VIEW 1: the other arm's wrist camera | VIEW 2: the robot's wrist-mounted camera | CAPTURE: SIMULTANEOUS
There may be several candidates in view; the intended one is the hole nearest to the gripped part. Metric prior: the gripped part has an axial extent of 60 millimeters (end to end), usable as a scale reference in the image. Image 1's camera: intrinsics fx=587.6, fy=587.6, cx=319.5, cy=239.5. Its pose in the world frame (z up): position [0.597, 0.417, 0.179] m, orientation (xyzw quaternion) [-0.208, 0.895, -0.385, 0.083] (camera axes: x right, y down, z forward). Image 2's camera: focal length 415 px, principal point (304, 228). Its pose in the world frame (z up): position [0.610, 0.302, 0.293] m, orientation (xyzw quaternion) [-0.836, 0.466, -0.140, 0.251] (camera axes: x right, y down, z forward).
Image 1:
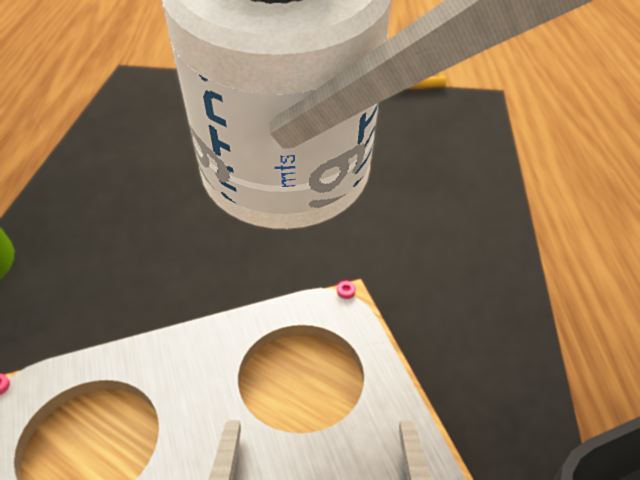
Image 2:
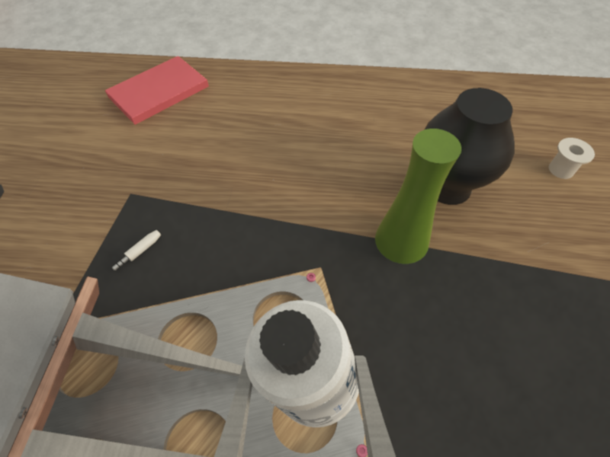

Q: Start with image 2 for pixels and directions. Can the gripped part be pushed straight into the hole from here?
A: Not yet. Swing the gripped part's rear end 11 degrees right, pivoting on its lower end. Shift the gripped part 5.7 mm left and 2.2 mm down in the image. Then push it straight in.
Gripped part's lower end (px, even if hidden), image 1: (285, 166)
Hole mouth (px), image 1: (301, 374)
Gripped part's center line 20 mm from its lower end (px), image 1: (282, 99)
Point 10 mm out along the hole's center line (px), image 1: (300, 356)
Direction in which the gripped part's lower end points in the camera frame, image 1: [-0.02, 0.57, 0.82]
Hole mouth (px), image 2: (304, 416)
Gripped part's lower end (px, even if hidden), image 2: (317, 381)
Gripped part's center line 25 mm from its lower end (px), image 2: (306, 365)
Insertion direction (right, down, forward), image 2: [0.00, 0.55, 0.83]
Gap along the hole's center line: 76.8 mm
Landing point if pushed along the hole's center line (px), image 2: (314, 412)
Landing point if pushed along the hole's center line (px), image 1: (292, 360)
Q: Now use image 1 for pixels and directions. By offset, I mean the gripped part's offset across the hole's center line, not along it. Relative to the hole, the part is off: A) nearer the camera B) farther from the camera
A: B
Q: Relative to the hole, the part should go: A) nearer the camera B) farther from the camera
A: A
